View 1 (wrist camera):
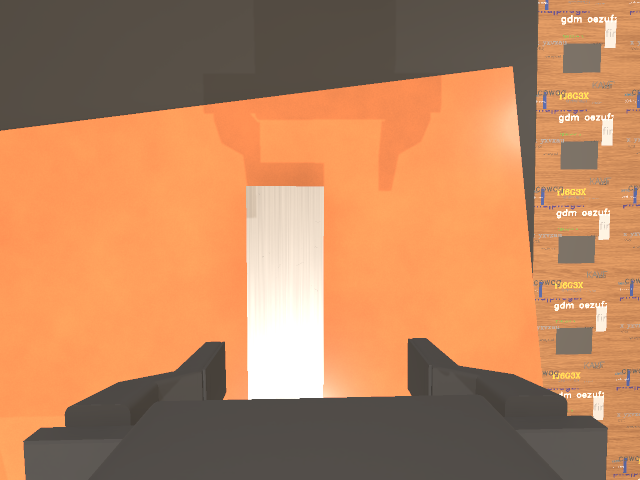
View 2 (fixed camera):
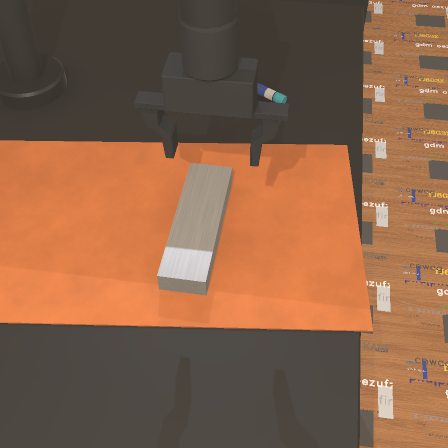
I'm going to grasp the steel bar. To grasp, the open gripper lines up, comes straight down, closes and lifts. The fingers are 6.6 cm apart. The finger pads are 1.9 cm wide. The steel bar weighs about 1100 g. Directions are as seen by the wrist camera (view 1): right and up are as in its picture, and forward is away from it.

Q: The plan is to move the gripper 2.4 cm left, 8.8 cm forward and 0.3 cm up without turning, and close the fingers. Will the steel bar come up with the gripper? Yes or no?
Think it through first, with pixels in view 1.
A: Open fingertips: (223, 311) and (332, 309)
Their height above the table: 1.3 cm
Way in: clear.
The fingers overlap it by 0.7 cm from their tips.
Width at the pads: 4.3 cm
Once gripped, the pads press on it head-on.
Weight: about 1100 g
Center of mass: (286, 310), 0.1 cm horizontally from the middle of where it's gripped
The pads can hold that.
Answer: Yes
